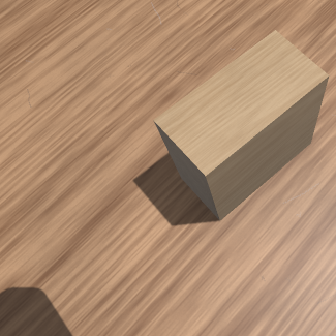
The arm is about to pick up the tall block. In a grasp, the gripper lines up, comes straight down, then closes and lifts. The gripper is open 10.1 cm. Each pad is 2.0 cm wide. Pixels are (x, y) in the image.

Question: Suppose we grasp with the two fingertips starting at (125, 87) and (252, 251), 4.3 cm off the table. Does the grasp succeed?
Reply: Yes.
